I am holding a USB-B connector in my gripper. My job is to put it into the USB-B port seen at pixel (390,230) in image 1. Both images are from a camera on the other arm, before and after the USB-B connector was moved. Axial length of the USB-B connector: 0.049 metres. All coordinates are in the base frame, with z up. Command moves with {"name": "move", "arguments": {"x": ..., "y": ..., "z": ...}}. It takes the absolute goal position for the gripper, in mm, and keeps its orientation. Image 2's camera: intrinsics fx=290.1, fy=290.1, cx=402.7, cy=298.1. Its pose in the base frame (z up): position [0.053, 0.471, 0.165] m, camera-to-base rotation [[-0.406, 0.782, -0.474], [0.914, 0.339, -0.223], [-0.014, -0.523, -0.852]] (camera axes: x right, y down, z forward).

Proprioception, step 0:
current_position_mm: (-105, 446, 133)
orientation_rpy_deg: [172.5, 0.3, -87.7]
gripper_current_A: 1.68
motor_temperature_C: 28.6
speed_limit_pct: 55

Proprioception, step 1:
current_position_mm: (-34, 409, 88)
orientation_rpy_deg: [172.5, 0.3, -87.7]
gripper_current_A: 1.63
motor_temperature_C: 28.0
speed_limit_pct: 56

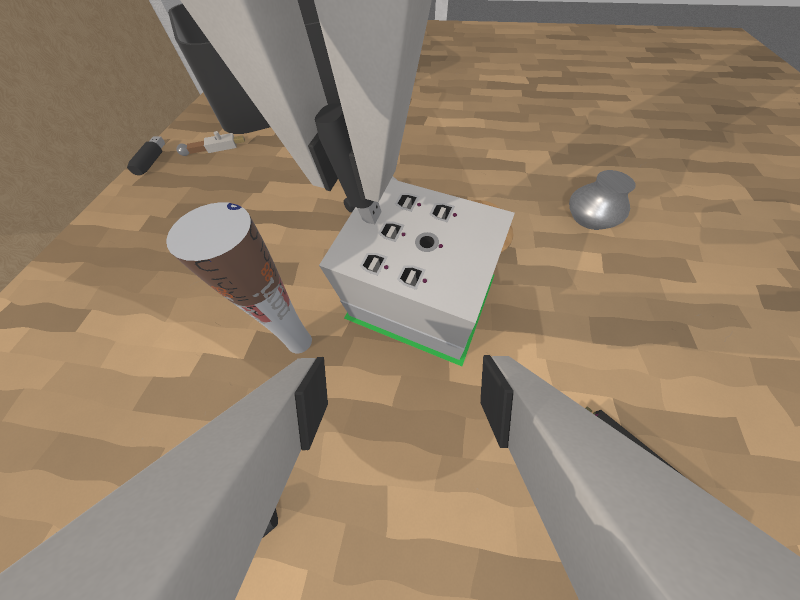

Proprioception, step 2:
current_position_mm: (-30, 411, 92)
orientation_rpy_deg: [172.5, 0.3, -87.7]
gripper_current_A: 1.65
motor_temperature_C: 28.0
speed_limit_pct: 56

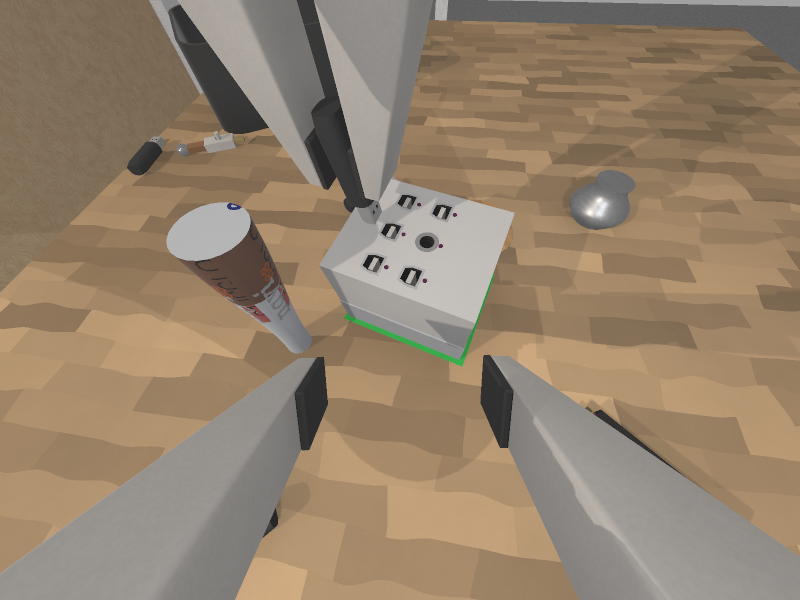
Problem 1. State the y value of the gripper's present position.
411 mm

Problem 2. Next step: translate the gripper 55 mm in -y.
{"name": "move", "arguments": {"x": -30, "y": 356, "z": 92}}
